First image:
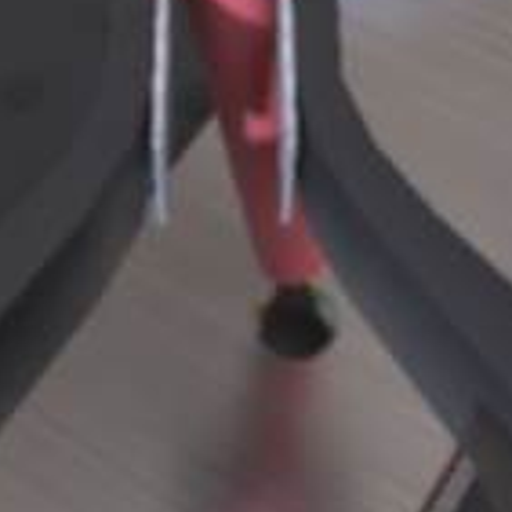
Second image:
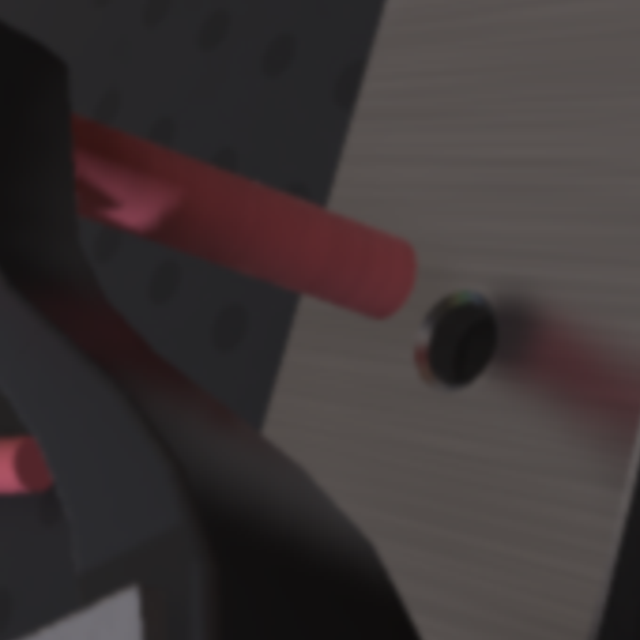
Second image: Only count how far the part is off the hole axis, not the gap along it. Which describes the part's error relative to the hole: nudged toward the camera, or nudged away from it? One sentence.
It's nudged away from the camera.
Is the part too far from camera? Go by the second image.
Yes
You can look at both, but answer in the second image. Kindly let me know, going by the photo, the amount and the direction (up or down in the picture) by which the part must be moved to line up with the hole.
Down, 2.5 mm
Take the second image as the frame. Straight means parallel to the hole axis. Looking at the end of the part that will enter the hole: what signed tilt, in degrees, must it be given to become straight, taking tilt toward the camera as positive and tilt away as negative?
-4°
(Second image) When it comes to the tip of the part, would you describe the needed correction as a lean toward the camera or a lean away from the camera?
Away
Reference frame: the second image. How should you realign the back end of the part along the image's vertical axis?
Tilt it up
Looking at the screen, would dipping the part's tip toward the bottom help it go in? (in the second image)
Yes
